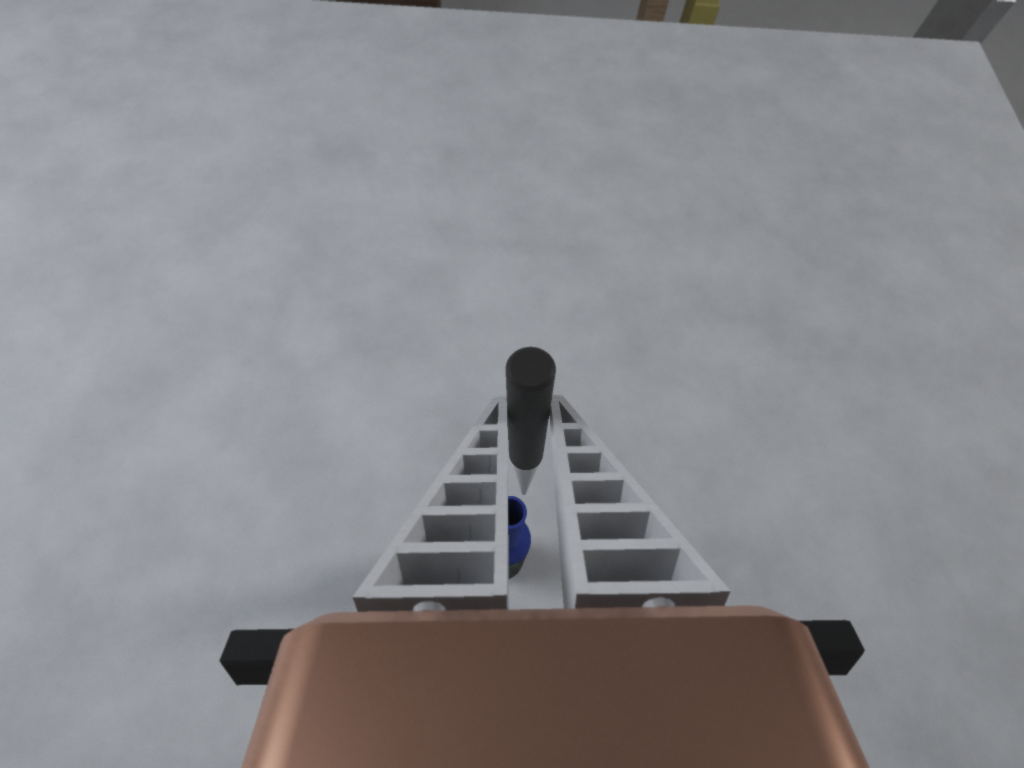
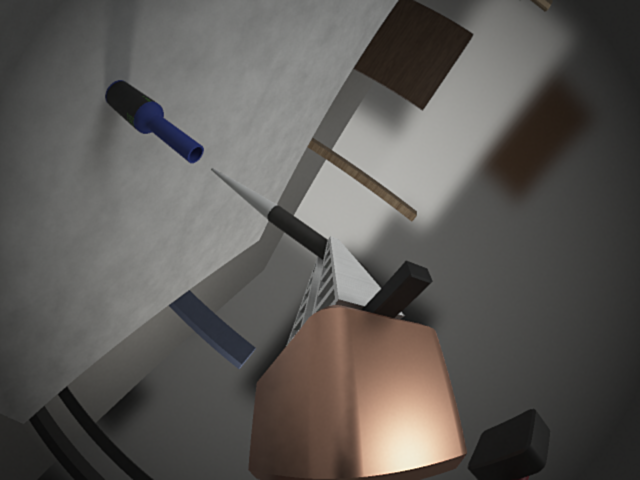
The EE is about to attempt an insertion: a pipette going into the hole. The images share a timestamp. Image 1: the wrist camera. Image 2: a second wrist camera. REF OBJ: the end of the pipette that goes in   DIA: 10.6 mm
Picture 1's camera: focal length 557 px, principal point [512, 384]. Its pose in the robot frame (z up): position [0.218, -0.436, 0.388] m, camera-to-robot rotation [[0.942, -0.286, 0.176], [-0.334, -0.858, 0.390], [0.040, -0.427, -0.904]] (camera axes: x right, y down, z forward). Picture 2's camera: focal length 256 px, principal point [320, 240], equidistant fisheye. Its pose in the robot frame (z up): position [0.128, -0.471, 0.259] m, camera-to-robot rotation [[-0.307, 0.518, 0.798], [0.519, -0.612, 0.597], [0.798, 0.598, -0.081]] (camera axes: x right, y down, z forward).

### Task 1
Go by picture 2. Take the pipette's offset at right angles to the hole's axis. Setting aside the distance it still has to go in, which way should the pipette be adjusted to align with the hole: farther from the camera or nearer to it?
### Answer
Nearer
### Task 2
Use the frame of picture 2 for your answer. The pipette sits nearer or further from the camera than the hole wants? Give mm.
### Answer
Further, 7.0 mm.
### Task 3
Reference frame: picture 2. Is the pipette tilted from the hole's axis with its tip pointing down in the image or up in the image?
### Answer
down
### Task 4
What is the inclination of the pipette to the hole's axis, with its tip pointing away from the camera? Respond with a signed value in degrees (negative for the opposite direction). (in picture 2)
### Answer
2
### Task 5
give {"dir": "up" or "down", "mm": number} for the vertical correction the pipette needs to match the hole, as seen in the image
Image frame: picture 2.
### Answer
{"dir": "up", "mm": 1.1}
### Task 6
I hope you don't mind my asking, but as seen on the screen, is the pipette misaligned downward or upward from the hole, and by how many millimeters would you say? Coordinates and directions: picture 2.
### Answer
Downward, 1.1 mm
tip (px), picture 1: [523, 492]
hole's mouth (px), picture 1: [510, 512]
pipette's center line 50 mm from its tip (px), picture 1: [525, 457]
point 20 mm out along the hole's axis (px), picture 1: [512, 501]
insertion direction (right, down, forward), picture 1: [-0.04, 0.43, 0.90]
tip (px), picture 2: [212, 169]
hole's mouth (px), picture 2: [195, 154]
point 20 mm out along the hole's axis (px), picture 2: [214, 168]
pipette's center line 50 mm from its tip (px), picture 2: [267, 208]
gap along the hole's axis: 13.7 mm
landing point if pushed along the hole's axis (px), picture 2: [199, 159]
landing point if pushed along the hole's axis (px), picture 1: [521, 500]
